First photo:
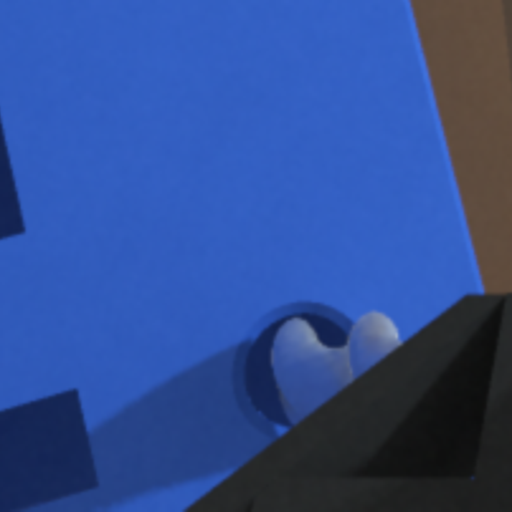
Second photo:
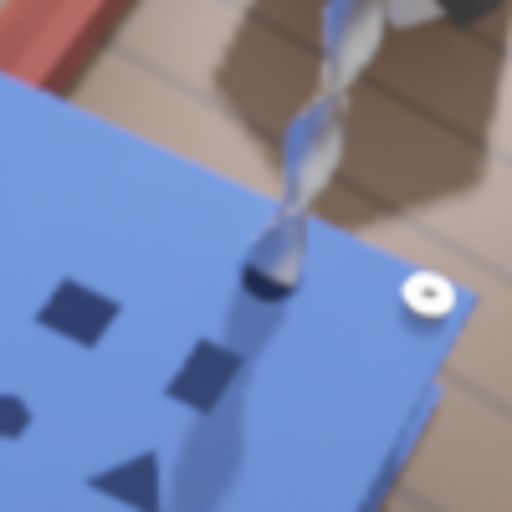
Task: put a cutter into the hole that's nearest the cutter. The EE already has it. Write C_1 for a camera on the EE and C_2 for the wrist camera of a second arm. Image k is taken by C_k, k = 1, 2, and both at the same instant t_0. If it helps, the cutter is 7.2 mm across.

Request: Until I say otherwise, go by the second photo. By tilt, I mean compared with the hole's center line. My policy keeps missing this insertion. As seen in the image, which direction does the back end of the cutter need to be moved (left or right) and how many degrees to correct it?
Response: Left, 3 degrees
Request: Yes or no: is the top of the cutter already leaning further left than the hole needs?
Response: no
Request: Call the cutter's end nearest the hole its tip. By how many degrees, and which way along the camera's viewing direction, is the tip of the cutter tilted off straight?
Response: 13° toward the camera
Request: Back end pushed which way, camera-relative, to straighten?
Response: Toward the camera.
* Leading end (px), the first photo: [301, 374]
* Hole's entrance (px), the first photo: [301, 371]
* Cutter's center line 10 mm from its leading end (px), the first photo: [340, 375]
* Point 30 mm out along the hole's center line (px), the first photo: [316, 418]
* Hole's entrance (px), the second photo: [269, 276]
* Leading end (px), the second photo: [271, 268]
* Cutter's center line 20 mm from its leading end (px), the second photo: [313, 144]
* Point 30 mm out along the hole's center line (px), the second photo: [313, 116]
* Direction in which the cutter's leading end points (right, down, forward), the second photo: [-0.18, 0.79, 0.59]
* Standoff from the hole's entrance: 1.7 mm
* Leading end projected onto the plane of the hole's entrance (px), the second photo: [269, 276]
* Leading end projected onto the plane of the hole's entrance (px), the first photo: [300, 372]
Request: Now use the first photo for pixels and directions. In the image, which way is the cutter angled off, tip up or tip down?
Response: Tip down
